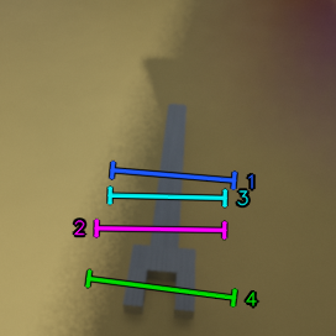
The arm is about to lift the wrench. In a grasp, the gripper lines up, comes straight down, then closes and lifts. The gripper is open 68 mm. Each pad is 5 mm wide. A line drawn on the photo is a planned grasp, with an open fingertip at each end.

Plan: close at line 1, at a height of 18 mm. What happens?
The fingers miss it, and close on air.
